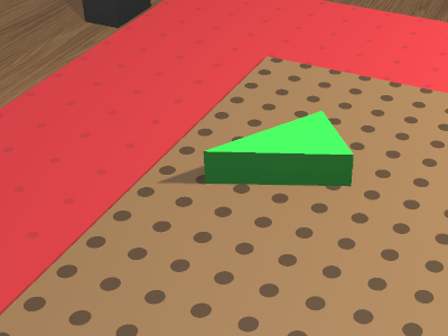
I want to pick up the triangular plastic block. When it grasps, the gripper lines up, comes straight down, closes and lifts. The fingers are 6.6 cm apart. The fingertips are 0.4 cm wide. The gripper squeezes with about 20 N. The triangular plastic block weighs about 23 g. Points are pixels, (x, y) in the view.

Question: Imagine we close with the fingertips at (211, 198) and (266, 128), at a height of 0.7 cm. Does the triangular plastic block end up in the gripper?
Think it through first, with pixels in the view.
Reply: Way in: clear.
The fingers overlap it by 1.1 cm from their tips.
Width at the pads: 1.9 cm
Once gripped, the pads press on it about 20° from head-on.
Weight: about 23 g
Center of mass: (294, 153), 2.6 cm horizontally from the middle of where it's gripped
The pads can hold that.
Answer: Yes.
